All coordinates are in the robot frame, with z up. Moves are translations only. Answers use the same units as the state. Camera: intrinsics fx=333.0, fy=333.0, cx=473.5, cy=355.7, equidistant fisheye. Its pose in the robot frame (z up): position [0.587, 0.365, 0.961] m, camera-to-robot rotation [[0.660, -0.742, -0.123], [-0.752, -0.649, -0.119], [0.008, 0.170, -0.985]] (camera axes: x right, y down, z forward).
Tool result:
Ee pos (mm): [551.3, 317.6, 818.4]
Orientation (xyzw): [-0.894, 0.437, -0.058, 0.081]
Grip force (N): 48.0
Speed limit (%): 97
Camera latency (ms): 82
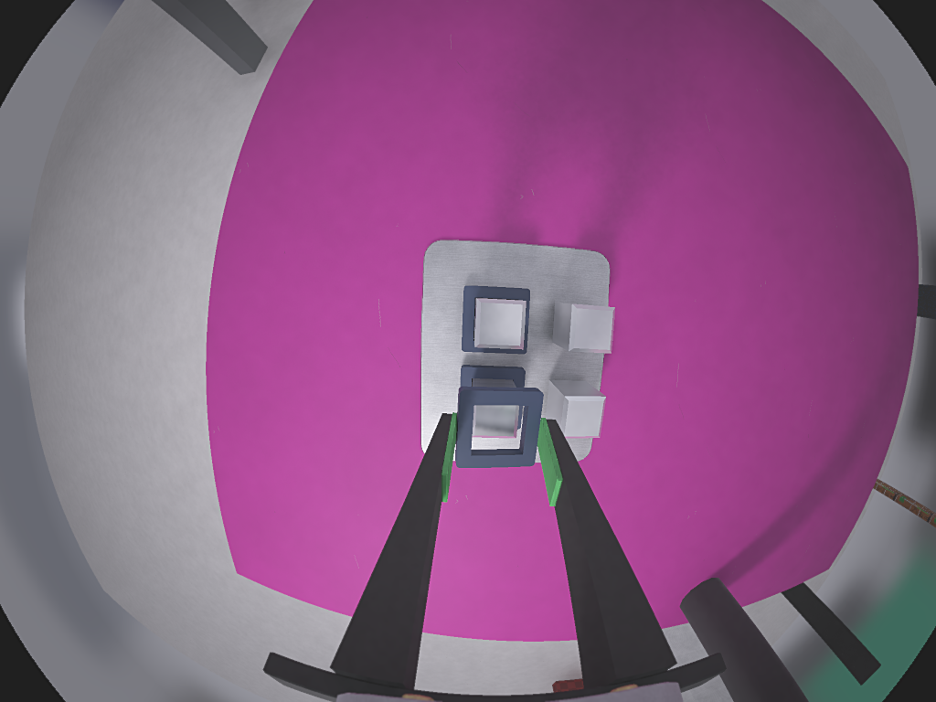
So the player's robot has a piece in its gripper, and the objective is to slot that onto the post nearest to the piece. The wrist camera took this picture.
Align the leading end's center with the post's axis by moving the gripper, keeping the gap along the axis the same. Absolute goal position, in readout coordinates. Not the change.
[551.3, 317.4, 818.4]

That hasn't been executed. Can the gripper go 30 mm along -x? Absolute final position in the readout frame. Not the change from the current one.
[521.3, 317.6, 818.4]
